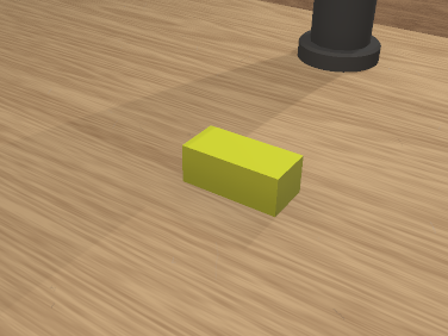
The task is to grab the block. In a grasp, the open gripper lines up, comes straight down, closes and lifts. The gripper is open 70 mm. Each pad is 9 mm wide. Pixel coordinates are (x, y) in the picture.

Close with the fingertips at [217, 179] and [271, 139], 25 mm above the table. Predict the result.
It's held firmly, and lifts cleanly.
